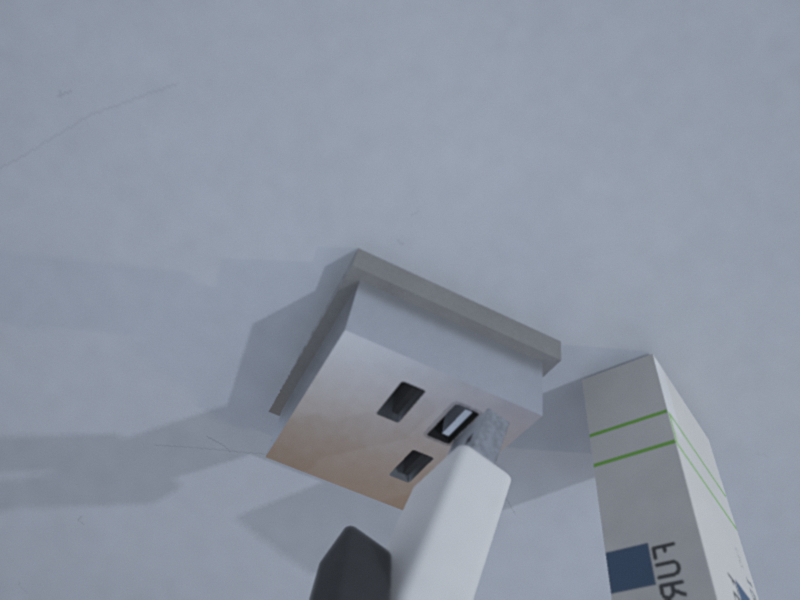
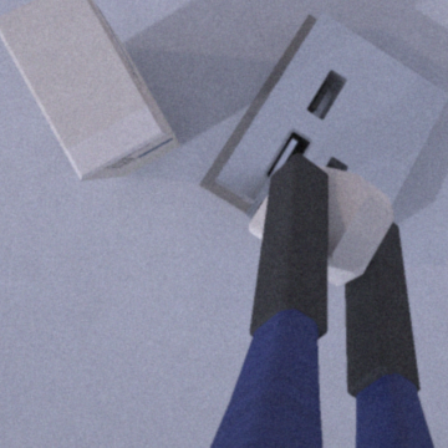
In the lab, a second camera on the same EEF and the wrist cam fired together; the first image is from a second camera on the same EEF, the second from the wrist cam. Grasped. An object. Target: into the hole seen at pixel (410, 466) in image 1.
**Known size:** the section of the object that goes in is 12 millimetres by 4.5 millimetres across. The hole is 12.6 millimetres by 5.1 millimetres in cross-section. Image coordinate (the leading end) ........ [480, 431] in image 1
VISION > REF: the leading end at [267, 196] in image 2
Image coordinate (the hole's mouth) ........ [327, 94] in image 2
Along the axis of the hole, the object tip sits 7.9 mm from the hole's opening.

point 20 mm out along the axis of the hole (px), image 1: [395, 556]
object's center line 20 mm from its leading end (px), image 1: [445, 521]
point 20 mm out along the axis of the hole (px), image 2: [347, 77]
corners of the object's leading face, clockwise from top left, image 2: [274, 168], [289, 179], [259, 225], [244, 214]
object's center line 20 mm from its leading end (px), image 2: [300, 210]
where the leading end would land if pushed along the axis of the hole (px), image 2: [262, 198]
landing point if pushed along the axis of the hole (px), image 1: [483, 396]

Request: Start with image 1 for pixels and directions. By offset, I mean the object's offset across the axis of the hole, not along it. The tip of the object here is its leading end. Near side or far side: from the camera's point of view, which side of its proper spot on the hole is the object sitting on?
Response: Near side

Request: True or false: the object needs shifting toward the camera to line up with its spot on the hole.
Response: False

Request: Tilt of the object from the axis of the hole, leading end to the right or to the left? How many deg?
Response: 13° right

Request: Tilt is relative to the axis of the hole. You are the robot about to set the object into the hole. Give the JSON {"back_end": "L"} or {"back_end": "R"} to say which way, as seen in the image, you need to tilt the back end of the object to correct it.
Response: {"back_end": "R"}

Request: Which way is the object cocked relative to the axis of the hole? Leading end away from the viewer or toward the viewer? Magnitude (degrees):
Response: 8° away

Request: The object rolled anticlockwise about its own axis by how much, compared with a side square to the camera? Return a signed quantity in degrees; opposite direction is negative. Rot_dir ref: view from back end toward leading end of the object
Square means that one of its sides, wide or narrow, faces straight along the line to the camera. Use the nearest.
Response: -18

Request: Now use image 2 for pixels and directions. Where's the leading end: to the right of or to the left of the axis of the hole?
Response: left

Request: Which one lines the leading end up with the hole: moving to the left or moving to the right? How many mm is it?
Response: 16 mm right
